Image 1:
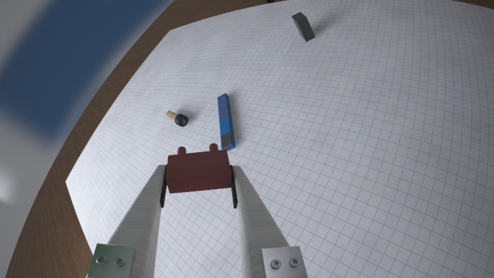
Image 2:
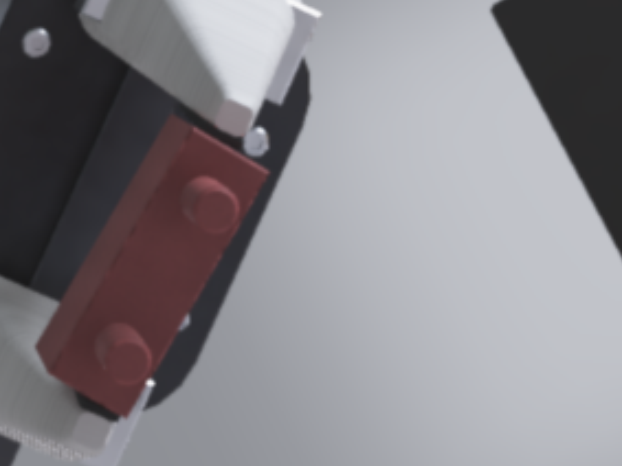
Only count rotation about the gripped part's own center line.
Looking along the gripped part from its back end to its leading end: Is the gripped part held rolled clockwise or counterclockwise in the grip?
Counterclockwise
